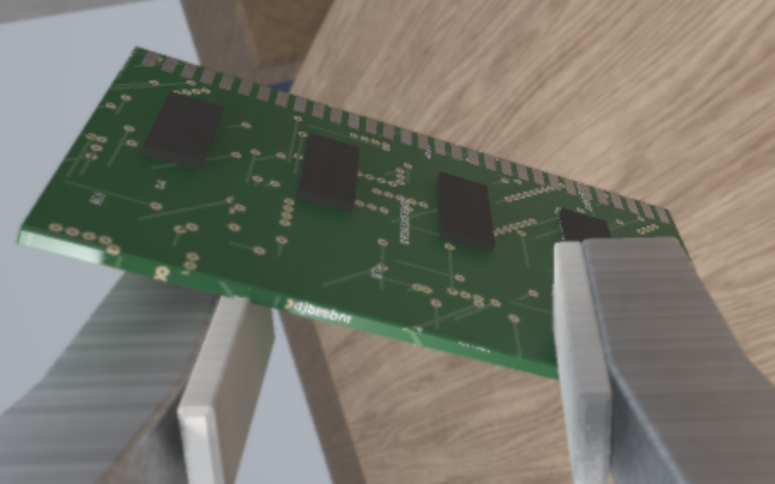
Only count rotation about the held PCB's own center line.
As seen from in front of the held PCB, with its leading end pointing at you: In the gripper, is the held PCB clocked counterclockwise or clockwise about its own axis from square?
counterclockwise

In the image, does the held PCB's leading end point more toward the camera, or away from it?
away
